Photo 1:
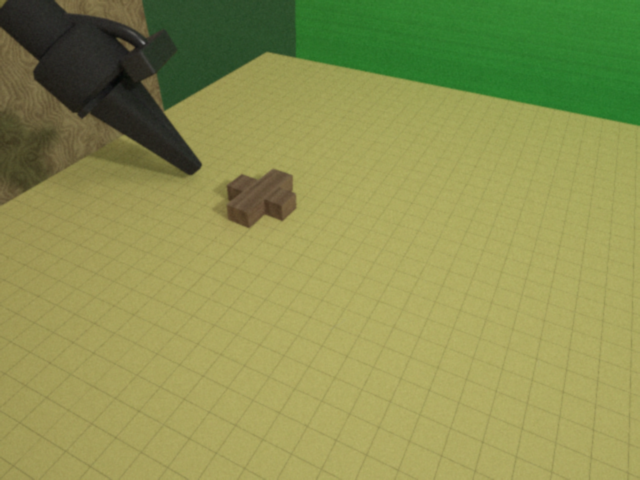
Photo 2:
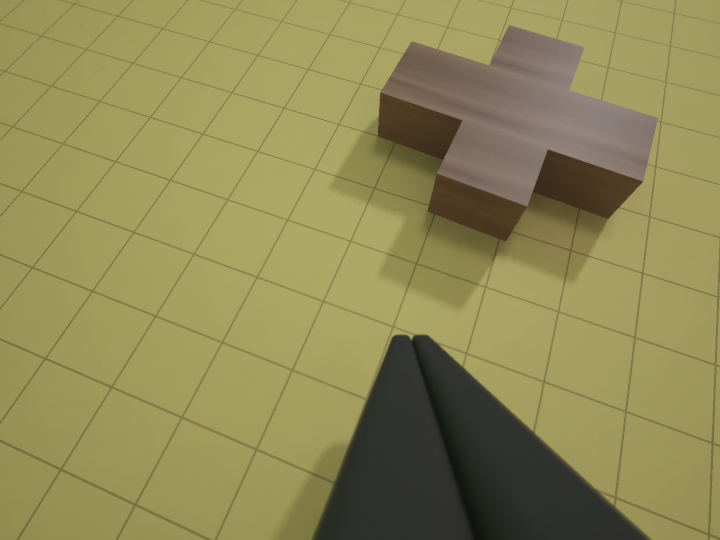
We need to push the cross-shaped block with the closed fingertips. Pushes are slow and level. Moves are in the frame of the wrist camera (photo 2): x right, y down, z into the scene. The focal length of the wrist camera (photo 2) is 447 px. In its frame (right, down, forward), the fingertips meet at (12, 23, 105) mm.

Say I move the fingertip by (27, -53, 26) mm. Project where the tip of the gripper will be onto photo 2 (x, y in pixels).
(493, 168)

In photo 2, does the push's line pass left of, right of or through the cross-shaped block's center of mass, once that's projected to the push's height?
Through it

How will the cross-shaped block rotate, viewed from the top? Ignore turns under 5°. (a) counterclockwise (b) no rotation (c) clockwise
b
